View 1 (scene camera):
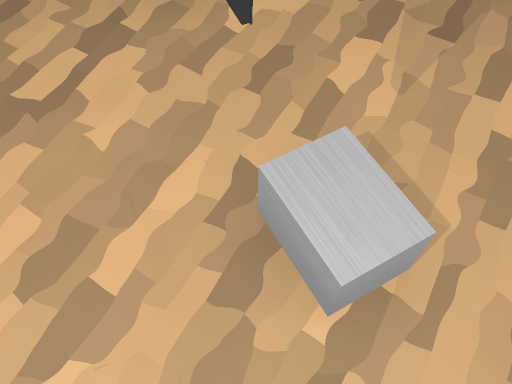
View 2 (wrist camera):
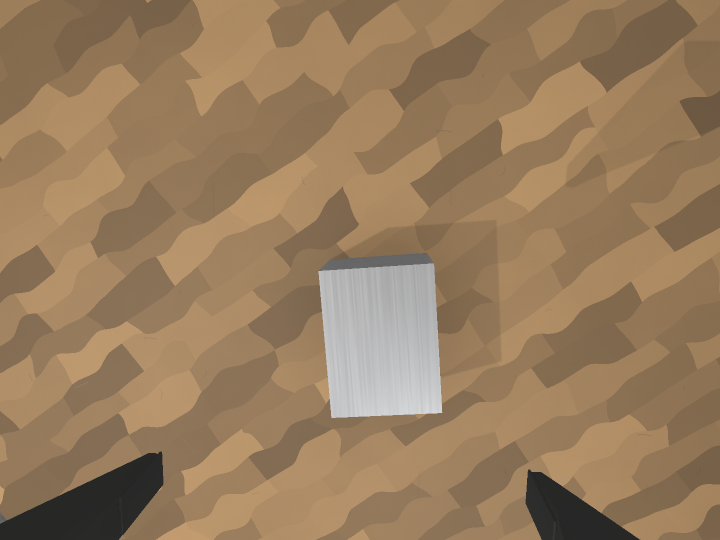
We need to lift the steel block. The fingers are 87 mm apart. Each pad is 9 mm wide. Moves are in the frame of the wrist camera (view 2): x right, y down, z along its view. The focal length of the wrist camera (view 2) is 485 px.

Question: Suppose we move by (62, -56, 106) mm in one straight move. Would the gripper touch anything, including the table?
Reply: No
